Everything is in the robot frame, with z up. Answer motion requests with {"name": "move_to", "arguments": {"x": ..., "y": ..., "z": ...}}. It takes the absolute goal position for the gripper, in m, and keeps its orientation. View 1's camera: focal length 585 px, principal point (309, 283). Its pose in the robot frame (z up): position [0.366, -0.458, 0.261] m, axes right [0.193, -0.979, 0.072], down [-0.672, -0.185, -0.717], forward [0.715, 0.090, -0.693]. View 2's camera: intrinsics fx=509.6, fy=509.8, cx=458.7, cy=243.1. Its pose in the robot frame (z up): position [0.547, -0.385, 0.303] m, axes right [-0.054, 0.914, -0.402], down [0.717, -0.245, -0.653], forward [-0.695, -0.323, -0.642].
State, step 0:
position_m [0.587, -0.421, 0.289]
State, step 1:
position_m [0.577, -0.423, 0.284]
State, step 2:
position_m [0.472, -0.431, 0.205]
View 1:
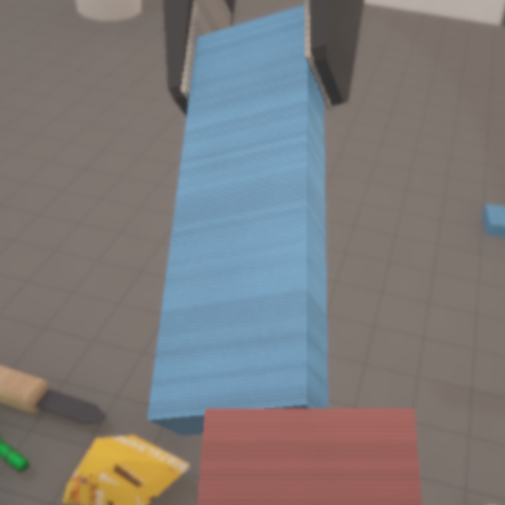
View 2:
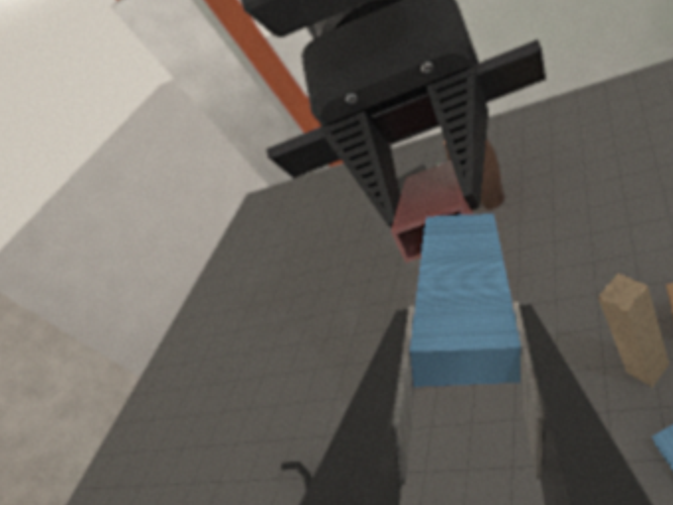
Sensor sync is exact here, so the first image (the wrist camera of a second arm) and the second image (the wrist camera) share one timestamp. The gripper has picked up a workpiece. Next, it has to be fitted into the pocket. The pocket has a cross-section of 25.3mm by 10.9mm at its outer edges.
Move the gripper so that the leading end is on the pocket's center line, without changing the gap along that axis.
{"name": "move_to", "arguments": {"x": 0.474, "y": -0.441, "z": 0.207}}
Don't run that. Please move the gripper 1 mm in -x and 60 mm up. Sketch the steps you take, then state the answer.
Now at [0.472, -0.431, 0.205]
Move by [-0.001, 0.000, 0.060]
x: 0.472 - 0.001 = 0.471
y: -0.431 + 0.000 = -0.431
z: 0.205 + 0.060 = 0.265
Final answer: {"name": "move_to", "arguments": {"x": 0.471, "y": -0.431, "z": 0.265}}
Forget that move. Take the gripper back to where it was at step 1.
{"name": "move_to", "arguments": {"x": 0.577, "y": -0.423, "z": 0.284}}
